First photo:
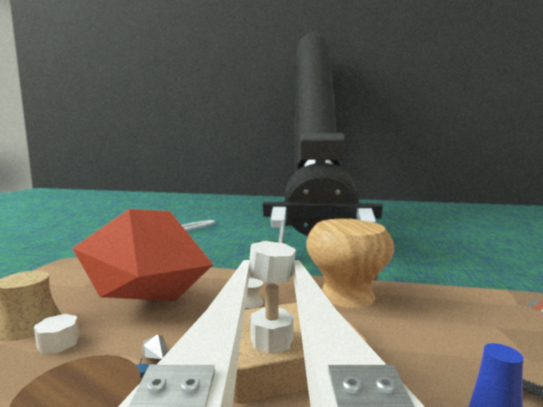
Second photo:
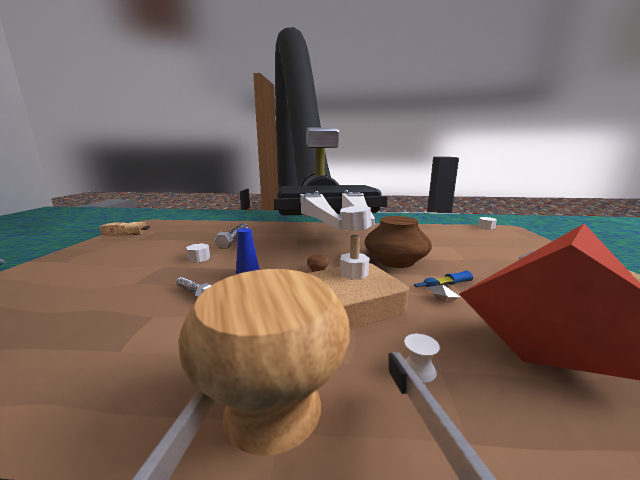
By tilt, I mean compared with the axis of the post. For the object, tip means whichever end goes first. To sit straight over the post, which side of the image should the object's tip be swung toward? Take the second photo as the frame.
Left
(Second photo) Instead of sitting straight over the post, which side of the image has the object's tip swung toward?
Right
